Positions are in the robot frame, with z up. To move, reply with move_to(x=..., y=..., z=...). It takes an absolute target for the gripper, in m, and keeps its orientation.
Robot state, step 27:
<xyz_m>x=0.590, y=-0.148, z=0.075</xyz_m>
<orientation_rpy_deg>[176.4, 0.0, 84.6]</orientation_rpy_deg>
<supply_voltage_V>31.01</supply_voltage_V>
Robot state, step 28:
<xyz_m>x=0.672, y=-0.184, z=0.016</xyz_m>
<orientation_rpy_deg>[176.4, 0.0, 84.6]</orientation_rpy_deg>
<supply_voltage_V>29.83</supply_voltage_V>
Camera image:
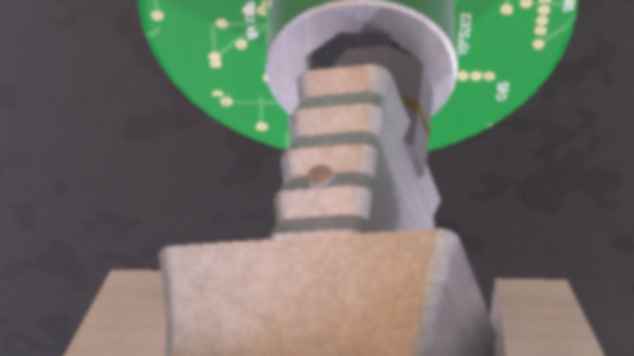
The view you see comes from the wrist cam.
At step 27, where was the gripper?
x=0.590, y=-0.148, z=0.075
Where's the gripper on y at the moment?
-0.184 m
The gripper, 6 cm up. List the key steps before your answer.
Now at x=0.672, y=-0.184, z=0.016
Move by x=0.000, y=0.000, z=0.060
x: 0.672 + 0.000 = 0.672
y: -0.184 + 0.000 = -0.184
z: 0.016 + 0.060 = 0.076
Answer: move_to(x=0.672, y=-0.184, z=0.076)
